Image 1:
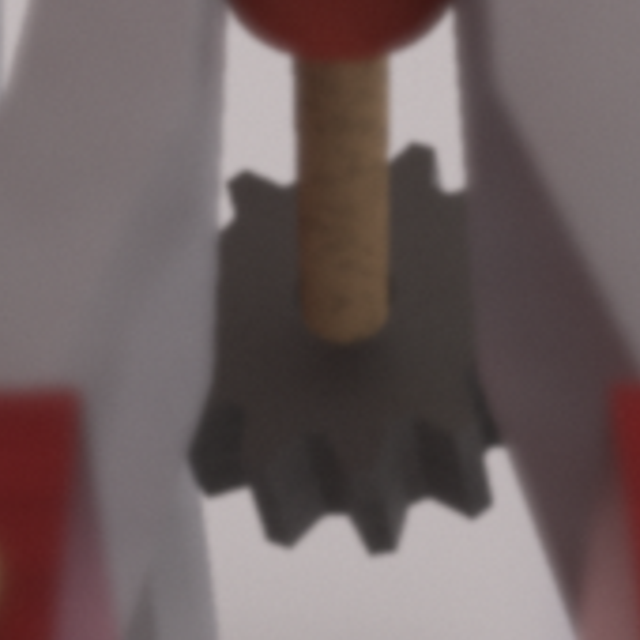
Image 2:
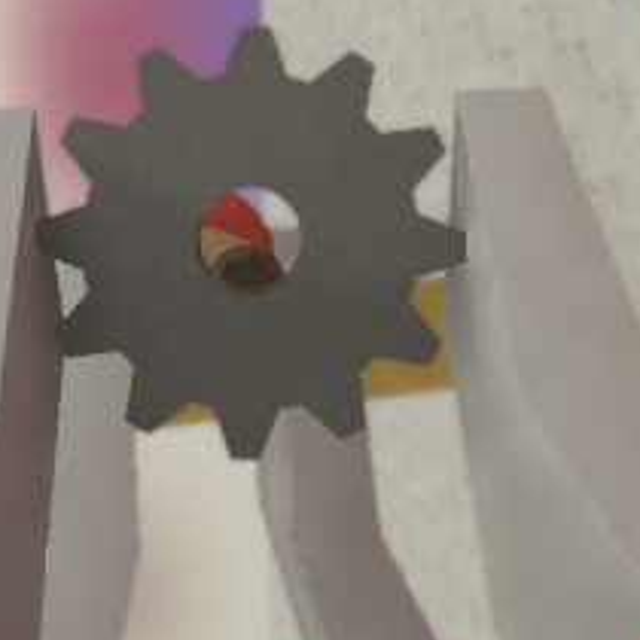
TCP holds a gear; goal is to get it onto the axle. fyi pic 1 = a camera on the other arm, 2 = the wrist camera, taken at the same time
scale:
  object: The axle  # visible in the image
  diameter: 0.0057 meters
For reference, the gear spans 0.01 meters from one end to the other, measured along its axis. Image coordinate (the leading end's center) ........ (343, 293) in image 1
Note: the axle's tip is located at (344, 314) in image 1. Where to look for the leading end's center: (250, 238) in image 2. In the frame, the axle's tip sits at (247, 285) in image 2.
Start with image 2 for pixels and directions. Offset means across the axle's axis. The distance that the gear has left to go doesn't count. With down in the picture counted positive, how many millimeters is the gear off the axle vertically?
-3.5 mm
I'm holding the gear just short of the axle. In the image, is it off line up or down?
up
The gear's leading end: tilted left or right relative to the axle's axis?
right
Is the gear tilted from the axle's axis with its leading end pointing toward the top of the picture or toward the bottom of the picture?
down
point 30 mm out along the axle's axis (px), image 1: (347, 573)
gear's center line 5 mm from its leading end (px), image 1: (354, 337)
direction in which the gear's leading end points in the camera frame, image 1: [-0.16, -0.75, -0.64]
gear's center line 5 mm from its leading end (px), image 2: (250, 239)
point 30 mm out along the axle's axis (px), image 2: (327, 332)
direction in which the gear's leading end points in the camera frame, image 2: [-0.01, 0.04, 1.00]
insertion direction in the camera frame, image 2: [-0.15, 0.01, 0.99]
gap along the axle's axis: 2.1 mm
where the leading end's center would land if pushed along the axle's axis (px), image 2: (246, 236)
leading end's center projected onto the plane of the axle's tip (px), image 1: (342, 272)
